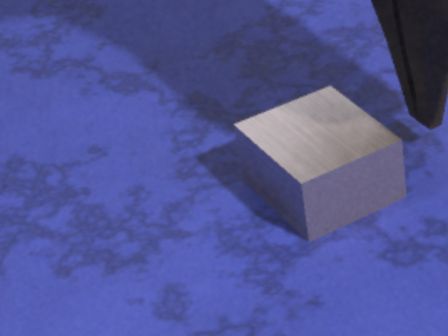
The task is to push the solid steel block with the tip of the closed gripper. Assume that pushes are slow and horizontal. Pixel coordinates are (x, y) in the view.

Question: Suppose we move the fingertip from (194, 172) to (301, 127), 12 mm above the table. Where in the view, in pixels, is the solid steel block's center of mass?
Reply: (320, 160)

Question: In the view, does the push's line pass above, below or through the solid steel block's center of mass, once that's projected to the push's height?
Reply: Above it

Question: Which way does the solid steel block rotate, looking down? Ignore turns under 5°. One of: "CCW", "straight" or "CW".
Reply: CW
